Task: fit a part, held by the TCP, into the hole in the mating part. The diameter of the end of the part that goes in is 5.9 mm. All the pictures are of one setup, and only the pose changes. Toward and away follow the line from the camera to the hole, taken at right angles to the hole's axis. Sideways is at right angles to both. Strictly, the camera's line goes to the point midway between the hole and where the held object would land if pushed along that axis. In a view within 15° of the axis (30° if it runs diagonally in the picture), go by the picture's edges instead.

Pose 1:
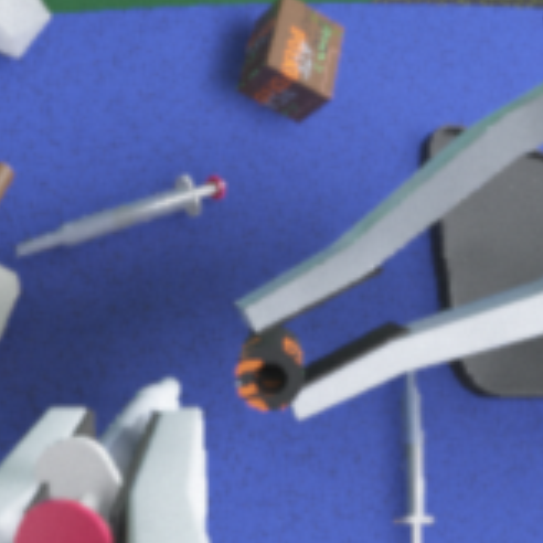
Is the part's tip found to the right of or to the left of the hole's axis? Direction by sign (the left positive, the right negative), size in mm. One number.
21.5
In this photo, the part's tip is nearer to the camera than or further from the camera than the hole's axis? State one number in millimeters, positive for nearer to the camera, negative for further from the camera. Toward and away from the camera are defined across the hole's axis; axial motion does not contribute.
-8.4
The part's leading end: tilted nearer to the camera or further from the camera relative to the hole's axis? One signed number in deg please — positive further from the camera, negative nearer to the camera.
6.0
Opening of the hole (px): (270, 378)
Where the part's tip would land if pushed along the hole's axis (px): (169, 388)

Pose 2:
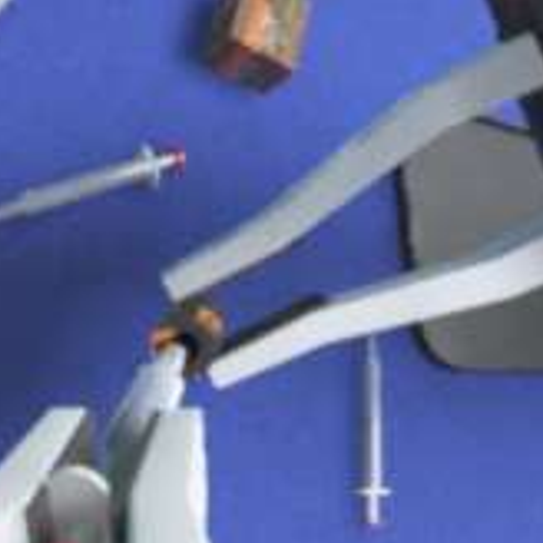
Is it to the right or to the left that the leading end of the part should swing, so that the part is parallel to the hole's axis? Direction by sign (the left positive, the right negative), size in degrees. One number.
0.0
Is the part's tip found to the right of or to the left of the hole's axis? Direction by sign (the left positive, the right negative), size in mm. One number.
1.6
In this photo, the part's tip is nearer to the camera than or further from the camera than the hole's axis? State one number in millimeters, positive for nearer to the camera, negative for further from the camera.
-0.8
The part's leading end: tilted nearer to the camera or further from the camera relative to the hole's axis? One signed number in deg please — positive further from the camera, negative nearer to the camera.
0.0
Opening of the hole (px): (183, 347)
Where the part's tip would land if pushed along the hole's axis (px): (176, 348)

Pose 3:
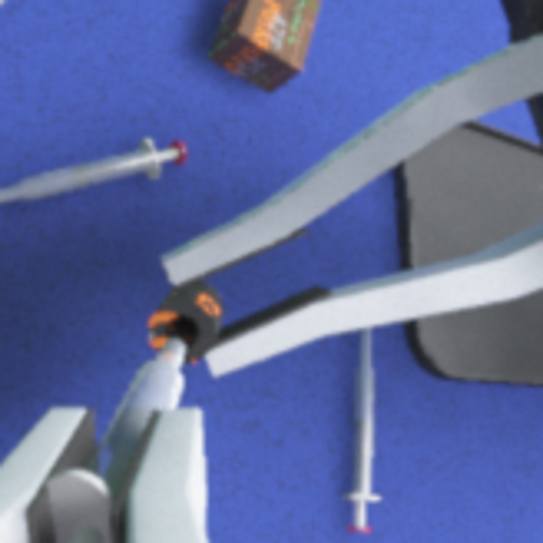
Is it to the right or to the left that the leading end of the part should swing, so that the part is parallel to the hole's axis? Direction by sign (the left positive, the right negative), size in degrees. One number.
-0.9
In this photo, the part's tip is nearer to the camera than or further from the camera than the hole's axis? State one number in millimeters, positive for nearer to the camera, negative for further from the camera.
-3.8
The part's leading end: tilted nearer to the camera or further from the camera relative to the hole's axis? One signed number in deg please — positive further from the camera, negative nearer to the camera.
-1.7
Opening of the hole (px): (182, 331)
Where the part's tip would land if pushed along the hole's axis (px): (175, 346)

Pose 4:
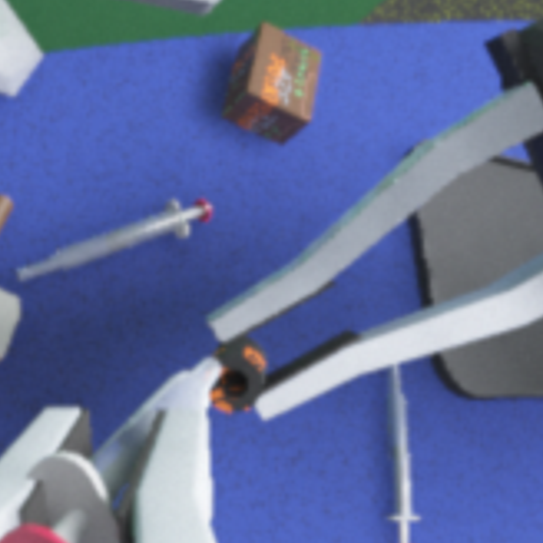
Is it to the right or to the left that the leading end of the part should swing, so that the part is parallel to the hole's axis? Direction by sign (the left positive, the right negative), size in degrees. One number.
6.1
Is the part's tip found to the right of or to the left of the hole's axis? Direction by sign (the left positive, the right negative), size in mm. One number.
3.4
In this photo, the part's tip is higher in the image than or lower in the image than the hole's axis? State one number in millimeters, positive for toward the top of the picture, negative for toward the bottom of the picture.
10.0
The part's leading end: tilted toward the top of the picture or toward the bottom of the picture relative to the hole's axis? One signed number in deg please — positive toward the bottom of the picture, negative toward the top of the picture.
0.5
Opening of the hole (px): (233, 383)
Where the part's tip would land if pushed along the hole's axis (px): (219, 345)

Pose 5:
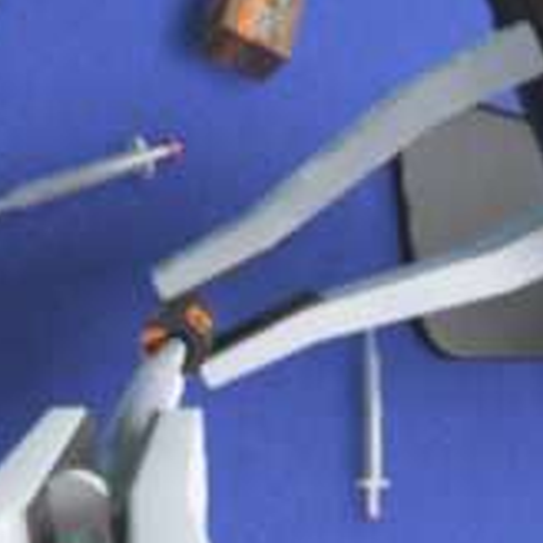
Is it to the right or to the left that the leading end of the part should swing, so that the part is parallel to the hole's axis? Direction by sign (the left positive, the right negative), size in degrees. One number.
0.0
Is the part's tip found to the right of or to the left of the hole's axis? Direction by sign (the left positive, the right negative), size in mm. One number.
0.0
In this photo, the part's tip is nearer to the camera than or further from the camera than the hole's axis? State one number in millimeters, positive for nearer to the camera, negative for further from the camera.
0.0
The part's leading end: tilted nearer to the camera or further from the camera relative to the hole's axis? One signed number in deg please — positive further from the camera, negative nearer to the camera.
0.0
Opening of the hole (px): (174, 348)
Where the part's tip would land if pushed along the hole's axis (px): (174, 348)

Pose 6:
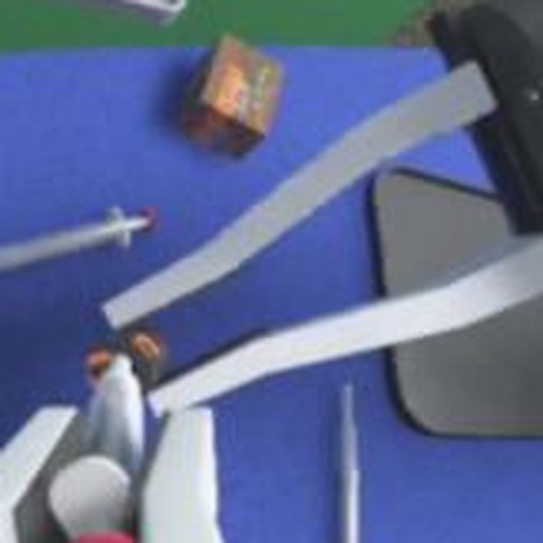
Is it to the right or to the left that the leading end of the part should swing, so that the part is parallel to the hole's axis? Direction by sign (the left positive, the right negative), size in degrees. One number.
-10.6
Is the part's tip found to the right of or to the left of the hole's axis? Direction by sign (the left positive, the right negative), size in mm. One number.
0.0
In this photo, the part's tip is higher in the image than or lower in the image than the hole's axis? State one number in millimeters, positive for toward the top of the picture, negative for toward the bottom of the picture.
1.6
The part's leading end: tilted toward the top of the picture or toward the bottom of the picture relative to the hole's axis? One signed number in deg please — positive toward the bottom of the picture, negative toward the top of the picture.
-4.2
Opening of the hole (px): (119, 371)
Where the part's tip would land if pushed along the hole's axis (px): (119, 364)

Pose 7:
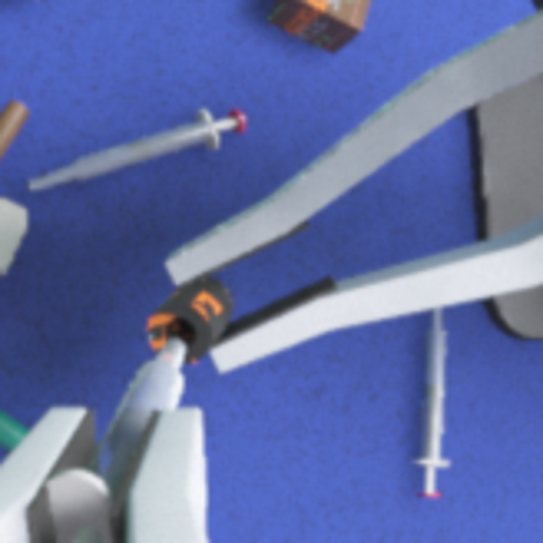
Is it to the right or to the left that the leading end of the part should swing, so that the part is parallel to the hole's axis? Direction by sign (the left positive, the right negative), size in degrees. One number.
-8.6
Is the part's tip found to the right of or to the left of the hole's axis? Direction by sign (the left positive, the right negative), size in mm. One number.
-0.1
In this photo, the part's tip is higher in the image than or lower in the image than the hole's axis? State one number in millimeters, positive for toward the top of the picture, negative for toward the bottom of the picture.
-1.8
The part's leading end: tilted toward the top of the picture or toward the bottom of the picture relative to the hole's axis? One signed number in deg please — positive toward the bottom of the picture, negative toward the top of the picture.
3.0
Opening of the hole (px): (179, 333)
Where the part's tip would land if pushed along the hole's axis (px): (180, 340)

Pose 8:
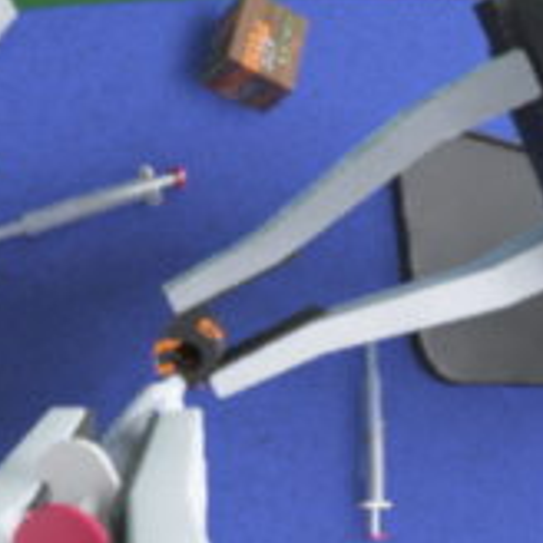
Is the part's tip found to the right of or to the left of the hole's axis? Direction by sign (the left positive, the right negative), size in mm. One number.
0.0
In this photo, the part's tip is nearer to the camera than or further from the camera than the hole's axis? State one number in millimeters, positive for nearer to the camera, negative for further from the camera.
-4.4
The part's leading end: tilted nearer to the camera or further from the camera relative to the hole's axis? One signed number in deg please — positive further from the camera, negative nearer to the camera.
5.4
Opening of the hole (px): (186, 357)
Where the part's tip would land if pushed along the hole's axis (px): (178, 373)
